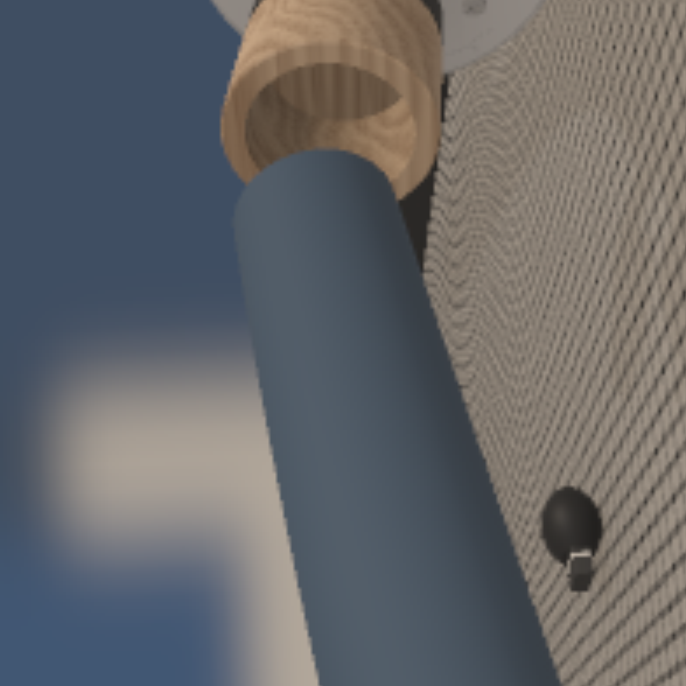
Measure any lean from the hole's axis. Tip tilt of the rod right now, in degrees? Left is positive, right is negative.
+13°

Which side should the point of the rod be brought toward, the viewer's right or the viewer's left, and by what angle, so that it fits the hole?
The viewer's right, 13°
